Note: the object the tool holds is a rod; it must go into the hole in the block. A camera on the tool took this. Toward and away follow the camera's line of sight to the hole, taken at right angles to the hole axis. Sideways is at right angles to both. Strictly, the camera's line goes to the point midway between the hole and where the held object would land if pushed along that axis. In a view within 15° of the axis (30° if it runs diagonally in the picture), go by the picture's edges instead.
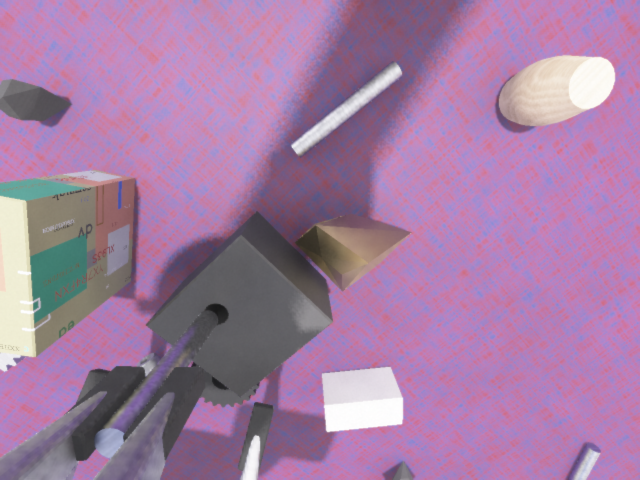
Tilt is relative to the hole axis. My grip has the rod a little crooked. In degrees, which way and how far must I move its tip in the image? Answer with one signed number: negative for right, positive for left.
5°
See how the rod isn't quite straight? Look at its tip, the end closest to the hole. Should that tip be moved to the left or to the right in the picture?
Left
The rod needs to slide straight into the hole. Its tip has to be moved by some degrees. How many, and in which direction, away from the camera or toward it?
3 degrees, toward the camera.
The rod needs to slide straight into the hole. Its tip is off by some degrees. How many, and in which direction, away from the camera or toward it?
3 degrees, away from the camera.
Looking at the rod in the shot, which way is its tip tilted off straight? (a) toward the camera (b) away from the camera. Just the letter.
b
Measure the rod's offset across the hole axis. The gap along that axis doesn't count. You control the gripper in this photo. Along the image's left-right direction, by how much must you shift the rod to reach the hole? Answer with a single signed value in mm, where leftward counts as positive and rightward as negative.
-2 mm
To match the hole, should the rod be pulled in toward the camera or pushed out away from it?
Pulled in
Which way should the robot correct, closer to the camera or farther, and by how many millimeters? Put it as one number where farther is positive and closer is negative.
-2 mm
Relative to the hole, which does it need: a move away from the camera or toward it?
toward
